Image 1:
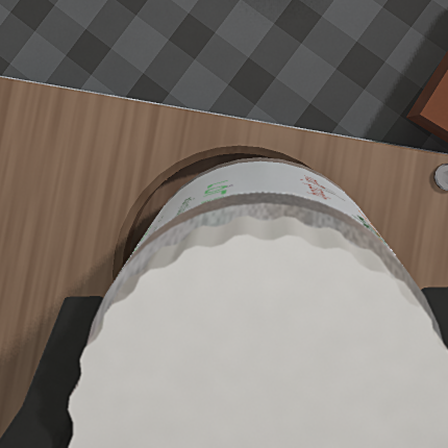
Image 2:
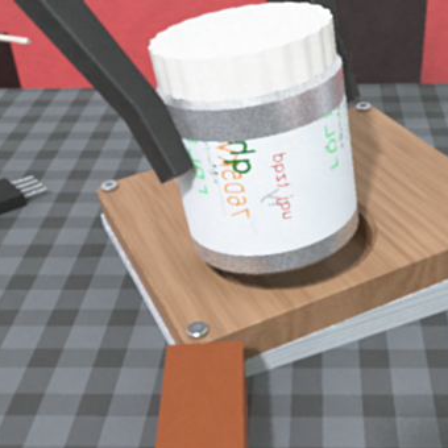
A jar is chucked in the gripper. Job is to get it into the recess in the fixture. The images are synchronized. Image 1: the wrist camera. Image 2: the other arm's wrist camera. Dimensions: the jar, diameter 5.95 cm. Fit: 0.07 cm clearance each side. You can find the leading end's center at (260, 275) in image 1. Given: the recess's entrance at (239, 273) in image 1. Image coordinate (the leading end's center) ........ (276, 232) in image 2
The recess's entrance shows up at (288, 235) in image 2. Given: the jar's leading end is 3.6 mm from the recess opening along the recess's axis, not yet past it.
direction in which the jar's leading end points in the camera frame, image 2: [0.15, 0.81, 0.57]

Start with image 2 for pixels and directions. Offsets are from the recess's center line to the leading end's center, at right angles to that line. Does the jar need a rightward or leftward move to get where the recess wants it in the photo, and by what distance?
Rightward, 4.3 mm

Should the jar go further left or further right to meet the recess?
right
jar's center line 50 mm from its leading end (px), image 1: (263, 364)
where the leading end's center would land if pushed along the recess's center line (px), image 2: (277, 241)

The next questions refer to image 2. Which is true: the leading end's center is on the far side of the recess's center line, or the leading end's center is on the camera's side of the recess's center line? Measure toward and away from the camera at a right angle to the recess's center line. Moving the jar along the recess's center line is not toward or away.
camera's side

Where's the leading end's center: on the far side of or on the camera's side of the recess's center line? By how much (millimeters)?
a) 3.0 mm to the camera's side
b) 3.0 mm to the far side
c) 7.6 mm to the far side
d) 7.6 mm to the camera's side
a
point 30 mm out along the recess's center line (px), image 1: (237, 304)

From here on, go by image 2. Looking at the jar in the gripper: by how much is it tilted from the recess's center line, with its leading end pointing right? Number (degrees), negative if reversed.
2

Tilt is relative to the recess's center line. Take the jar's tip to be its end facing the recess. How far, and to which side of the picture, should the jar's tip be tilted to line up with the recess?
2° to the left
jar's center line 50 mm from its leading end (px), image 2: (252, 97)
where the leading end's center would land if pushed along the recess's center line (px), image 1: (260, 272)

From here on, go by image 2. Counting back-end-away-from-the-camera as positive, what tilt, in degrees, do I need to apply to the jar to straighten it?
-5 degrees

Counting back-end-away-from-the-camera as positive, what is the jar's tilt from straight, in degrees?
5 degrees
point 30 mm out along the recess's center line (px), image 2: (279, 162)
